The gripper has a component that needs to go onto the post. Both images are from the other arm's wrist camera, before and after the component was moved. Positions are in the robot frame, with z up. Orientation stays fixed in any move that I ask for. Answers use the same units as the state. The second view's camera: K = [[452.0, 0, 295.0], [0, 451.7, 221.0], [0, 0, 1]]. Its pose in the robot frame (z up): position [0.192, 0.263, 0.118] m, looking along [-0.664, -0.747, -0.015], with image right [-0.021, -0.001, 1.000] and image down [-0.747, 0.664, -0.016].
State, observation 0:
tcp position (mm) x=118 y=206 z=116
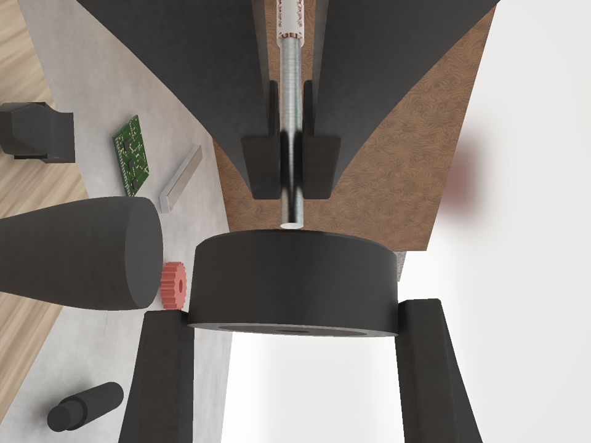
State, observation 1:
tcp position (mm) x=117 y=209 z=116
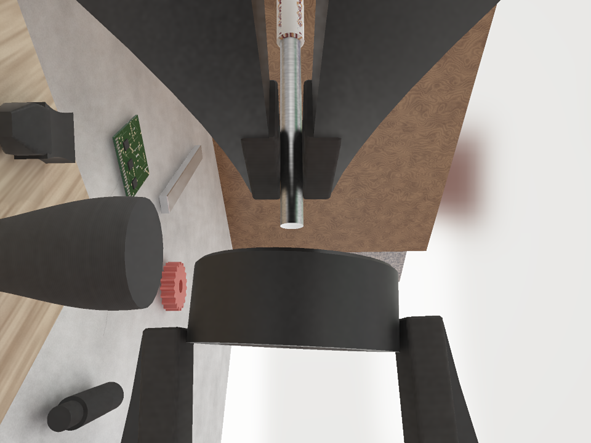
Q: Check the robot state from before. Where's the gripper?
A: x=117 y=209 z=116
